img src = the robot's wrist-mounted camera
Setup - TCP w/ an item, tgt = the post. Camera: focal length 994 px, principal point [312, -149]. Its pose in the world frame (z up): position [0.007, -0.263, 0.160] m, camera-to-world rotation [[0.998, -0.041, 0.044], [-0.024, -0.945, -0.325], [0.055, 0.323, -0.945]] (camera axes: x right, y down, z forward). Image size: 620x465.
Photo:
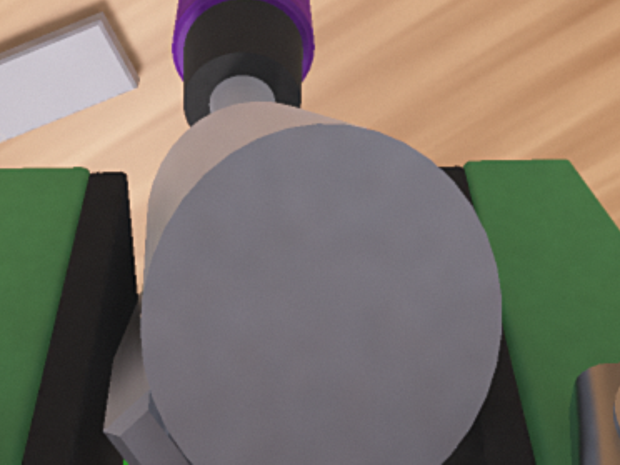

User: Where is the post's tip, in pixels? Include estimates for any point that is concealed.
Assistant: [241, 145]
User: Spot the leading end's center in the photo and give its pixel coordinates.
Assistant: [257, 214]
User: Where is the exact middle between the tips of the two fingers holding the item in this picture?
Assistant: [278, 249]
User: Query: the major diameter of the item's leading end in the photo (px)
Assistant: 233 px
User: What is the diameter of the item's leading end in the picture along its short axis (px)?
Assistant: 217 px
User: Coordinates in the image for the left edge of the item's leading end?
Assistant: [146, 217]
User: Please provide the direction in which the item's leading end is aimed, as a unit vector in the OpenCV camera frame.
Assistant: [-0.15, 0.21, 0.97]
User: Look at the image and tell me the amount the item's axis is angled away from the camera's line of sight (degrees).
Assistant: 10°
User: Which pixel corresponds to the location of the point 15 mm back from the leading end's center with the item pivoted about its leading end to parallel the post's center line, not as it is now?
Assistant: [258, 386]
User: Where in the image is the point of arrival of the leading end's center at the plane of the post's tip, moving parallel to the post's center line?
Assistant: [257, 95]
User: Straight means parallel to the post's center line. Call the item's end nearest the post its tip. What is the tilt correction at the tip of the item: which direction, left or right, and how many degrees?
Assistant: Right, 5°
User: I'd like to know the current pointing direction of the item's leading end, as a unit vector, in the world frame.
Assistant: [-0.12, -0.51, -0.85]
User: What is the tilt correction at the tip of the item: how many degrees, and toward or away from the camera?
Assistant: 31° toward the camera
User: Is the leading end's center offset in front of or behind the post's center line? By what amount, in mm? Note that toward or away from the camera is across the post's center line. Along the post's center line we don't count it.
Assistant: In front, 5.1 mm
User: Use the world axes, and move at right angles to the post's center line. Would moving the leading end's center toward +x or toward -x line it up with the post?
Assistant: -x
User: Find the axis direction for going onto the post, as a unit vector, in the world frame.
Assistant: [0.00, 0.00, -1.00]
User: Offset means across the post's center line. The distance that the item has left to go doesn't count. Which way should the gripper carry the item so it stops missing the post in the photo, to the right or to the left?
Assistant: It should carry it to the left.
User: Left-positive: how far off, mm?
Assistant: -1.4 mm
